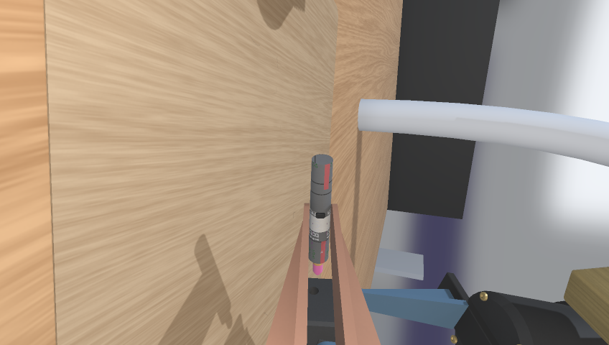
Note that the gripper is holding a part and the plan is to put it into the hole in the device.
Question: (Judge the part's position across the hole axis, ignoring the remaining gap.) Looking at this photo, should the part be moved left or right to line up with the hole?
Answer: It should be moved left.
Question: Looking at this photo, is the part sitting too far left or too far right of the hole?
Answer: It's sitting too far right.
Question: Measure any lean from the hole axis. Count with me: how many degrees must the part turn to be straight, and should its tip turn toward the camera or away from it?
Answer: 7 degrees, toward the camera.
